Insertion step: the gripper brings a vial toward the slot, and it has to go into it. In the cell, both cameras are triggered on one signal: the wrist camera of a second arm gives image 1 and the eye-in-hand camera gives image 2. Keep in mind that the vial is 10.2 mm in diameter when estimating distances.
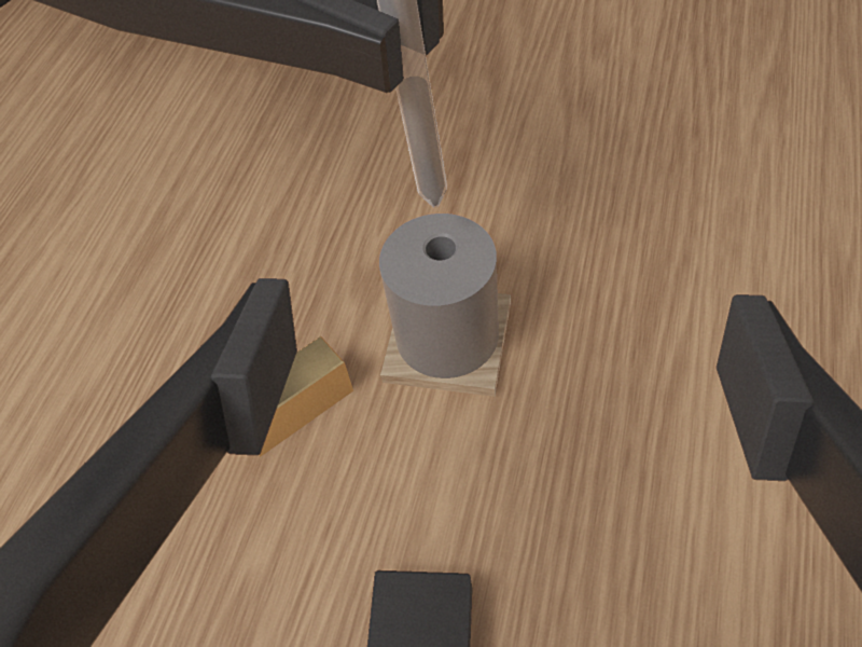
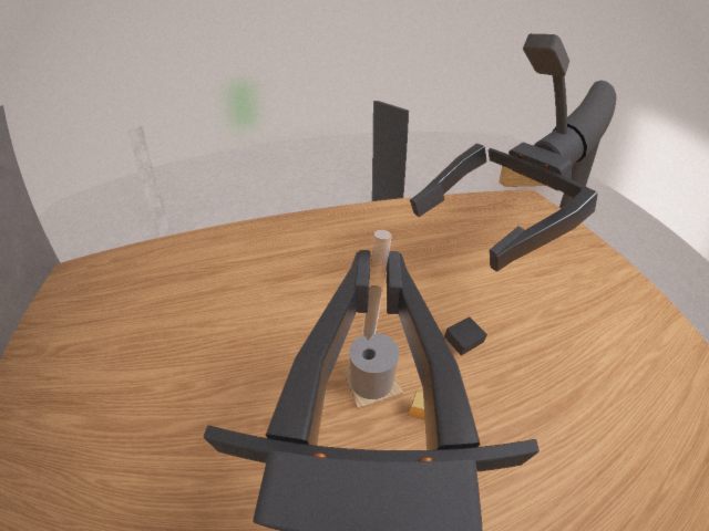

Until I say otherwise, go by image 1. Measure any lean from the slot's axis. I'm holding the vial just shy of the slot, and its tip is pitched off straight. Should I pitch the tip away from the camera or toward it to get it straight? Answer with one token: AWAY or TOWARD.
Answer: TOWARD
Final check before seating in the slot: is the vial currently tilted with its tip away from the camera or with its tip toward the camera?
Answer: It is tilted with its tip 3° away from the camera.
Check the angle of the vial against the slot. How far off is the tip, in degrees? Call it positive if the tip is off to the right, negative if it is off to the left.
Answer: +3°
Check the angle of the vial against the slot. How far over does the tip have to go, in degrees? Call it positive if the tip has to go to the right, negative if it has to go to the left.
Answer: -3°
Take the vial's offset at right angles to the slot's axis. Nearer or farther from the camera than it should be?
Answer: farther
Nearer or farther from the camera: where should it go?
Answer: nearer
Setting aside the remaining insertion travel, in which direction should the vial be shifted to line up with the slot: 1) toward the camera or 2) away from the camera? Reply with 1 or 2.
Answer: 1
